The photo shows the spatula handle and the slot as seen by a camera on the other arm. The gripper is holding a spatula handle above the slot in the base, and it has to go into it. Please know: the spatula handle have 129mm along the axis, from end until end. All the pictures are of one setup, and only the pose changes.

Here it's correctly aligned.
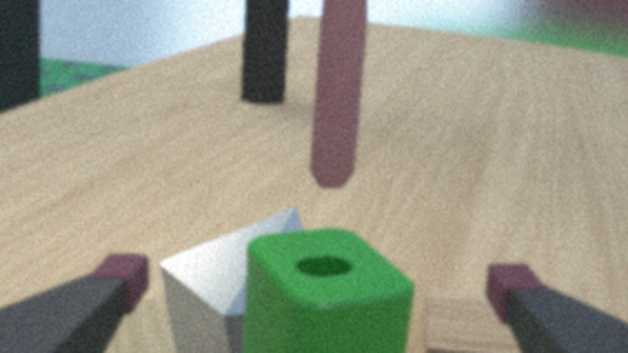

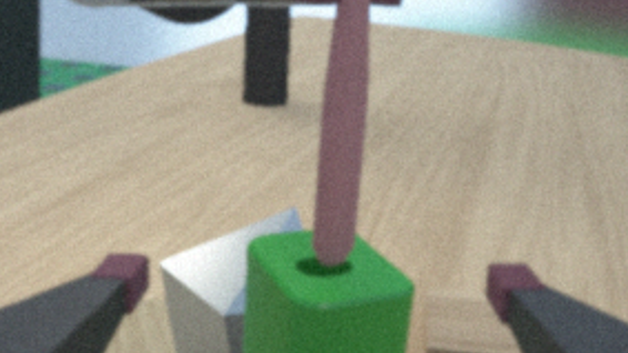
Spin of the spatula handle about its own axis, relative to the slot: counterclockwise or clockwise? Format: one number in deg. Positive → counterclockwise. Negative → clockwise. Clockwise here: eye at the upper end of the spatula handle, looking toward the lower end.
15.9
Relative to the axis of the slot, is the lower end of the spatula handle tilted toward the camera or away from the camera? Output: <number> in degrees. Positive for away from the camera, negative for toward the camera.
0.0
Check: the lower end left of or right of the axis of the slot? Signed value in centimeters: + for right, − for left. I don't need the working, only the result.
0.19
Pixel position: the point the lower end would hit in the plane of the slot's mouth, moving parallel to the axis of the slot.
(330, 273)

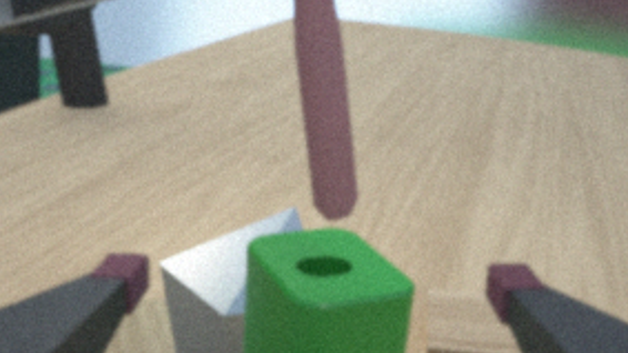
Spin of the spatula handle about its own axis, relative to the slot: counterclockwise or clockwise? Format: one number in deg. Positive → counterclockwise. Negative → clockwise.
4.1
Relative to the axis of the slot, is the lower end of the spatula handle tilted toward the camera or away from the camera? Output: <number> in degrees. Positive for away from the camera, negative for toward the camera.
2.0
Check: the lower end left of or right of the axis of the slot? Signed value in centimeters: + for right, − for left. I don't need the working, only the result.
0.23
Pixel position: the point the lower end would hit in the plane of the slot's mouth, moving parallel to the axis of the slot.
(332, 273)

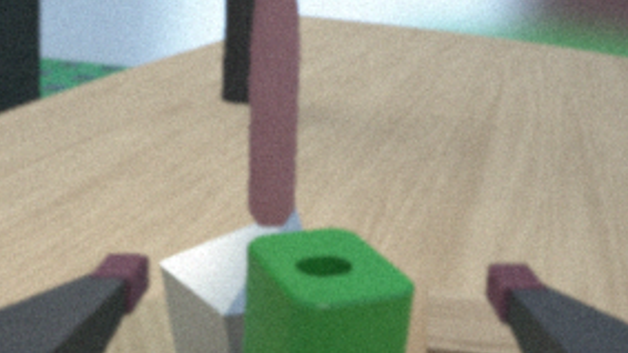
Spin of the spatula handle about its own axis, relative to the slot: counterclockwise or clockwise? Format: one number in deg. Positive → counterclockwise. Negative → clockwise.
-14.6
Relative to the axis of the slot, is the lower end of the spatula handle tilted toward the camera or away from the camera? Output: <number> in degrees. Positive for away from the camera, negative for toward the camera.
-3.5
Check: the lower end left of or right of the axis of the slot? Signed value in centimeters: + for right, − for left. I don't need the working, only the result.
-1.45
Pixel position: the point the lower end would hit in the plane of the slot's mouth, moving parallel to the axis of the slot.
(268, 274)
